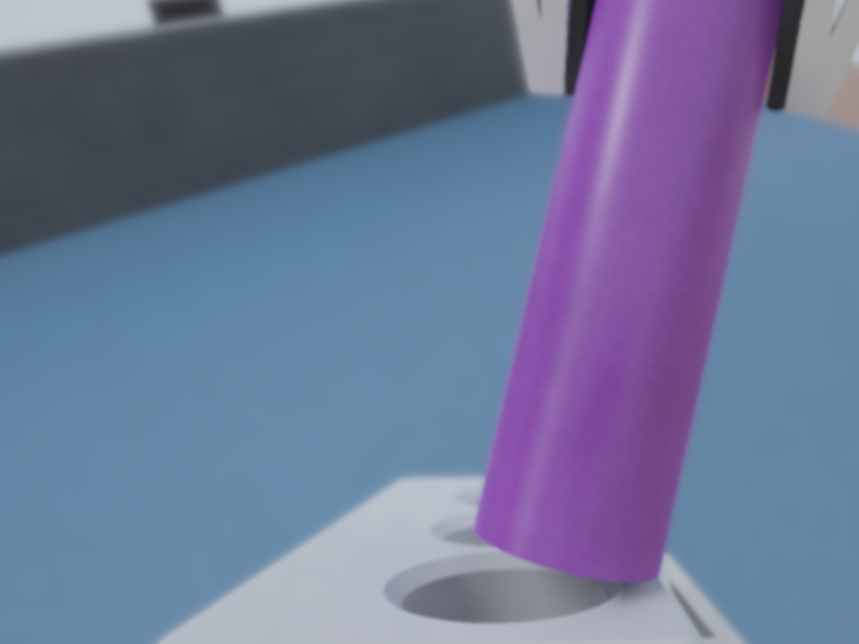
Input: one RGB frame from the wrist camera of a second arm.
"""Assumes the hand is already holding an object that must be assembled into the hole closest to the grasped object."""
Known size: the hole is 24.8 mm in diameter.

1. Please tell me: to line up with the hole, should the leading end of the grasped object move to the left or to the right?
Left
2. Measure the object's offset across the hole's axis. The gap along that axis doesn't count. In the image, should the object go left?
Yes
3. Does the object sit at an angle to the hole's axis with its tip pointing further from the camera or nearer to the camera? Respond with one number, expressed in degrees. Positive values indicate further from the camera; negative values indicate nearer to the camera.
0
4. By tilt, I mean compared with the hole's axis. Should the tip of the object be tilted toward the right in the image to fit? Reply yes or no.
yes
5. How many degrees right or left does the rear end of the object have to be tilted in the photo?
14° left.
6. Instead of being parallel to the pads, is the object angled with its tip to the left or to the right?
Left
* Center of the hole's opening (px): [504, 580]
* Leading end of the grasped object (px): [566, 546]
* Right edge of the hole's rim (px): [605, 578]
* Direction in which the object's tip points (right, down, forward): [-0.23, 0.97, -0.05]
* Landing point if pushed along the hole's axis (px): [566, 577]
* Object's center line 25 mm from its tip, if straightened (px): [563, 345]
